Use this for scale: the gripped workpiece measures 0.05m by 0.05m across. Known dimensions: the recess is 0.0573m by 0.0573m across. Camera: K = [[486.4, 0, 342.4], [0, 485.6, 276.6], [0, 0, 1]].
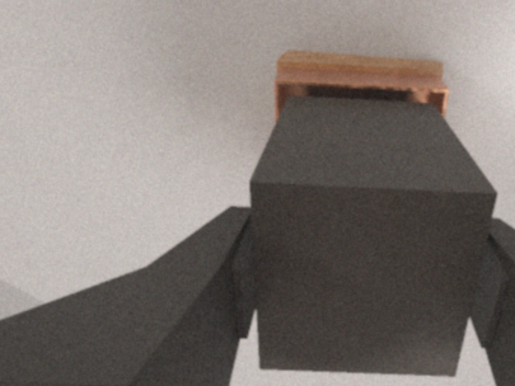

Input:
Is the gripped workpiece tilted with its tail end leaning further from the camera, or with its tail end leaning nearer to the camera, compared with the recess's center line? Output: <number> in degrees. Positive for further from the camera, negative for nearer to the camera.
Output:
0
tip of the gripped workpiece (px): (356, 169)
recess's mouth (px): (356, 169)
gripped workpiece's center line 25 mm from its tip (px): (358, 194)
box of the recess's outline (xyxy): [277, 83, 445, 241]
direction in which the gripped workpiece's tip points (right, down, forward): [0.00, -0.53, 0.85]
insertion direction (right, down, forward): [0.00, -0.53, 0.85]
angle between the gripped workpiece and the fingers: 0°
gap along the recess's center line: 0.2 mm
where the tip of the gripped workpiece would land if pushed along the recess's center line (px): (356, 169)
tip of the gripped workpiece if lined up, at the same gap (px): (356, 169)
